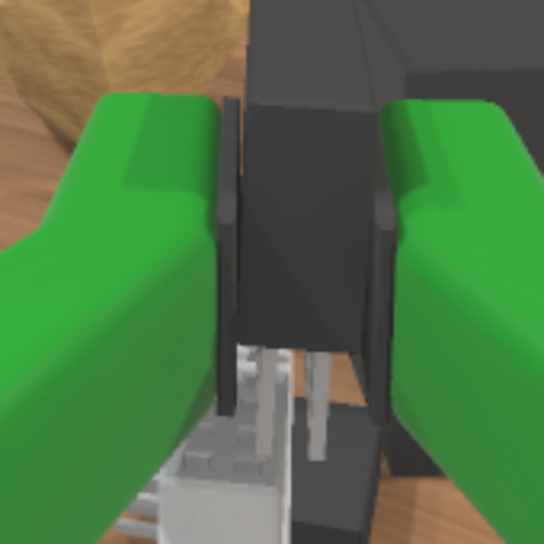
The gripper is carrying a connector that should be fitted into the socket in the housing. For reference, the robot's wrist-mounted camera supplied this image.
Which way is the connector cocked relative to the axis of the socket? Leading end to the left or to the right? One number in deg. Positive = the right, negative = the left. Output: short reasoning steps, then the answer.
Leading end at (287, 380)
20 mm back along its center line: (302, 124)
If it were straight, that would be at (292, 123)
The difference has a component of 10.4 px to the right
At about 14.41 px/mm, that's 10.4 / 14.41 = 0.7 mm
Its tail end leans asin(0.7 / 20) = 2° that way, so its leading end points to the left
Answer: -2

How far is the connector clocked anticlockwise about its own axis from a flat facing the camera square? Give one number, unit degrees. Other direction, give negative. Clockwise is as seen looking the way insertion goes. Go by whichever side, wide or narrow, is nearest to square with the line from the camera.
3

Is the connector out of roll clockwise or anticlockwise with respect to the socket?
anticlockwise

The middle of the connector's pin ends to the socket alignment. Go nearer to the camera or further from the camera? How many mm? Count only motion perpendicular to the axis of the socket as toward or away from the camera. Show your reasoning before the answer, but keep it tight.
Leading end at (287, 380), socket at (231, 391)
Gap along the axis ≈ 1.4 mm
Pushed straight in, it lands at (287, 397)
Its miss has a component of 3.4 px nearer to the camera
Scale that way ≈ 7.73 px/mm
Offset = 3.4 / 7.73 = 0.4 mm
Answer: further, 0.4 mm
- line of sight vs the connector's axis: 58 degrees
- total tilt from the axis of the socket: 2 degrees
